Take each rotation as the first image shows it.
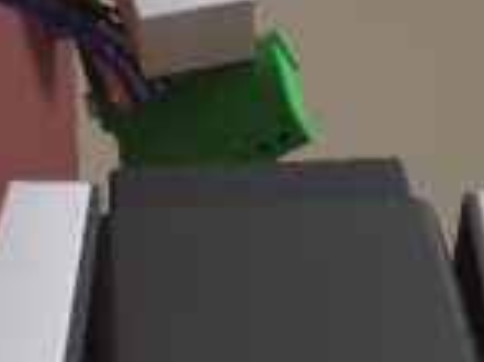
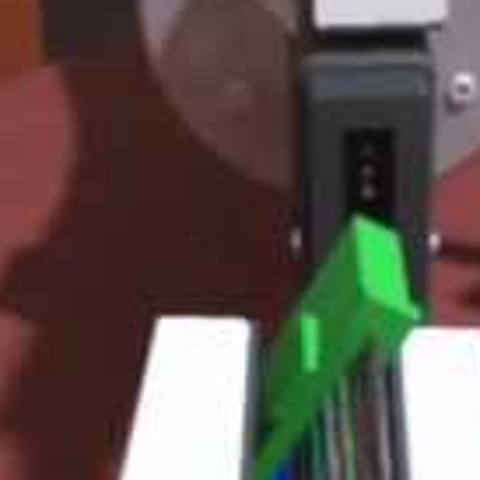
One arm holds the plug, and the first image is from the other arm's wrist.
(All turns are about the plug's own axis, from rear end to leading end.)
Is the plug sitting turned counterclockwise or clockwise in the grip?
counterclockwise
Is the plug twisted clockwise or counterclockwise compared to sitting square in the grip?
counterclockwise
